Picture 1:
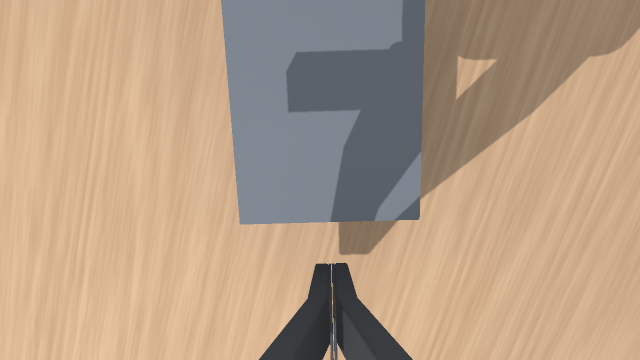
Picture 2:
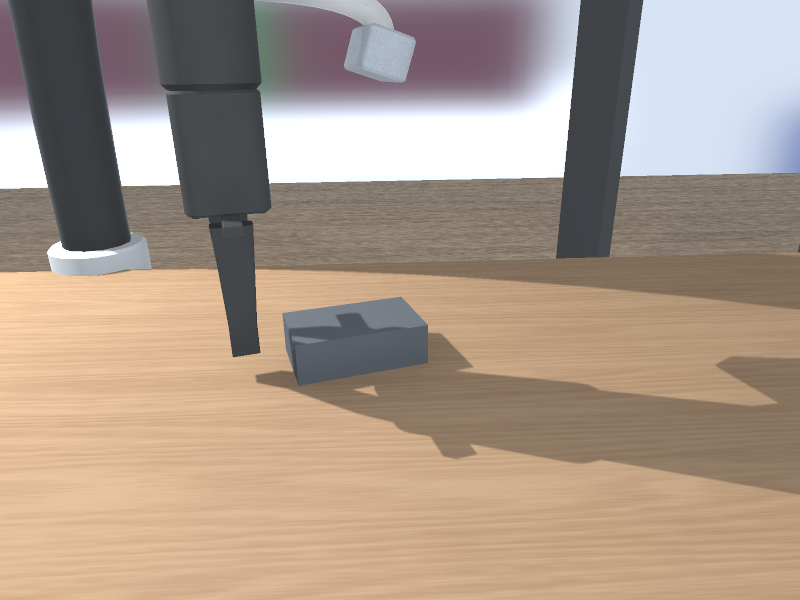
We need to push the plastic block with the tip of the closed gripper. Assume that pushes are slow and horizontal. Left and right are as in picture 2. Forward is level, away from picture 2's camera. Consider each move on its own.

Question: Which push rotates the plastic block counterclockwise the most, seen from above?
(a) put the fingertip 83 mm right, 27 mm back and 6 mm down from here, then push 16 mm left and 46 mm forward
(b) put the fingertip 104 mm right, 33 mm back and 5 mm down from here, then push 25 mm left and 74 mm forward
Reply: (b)
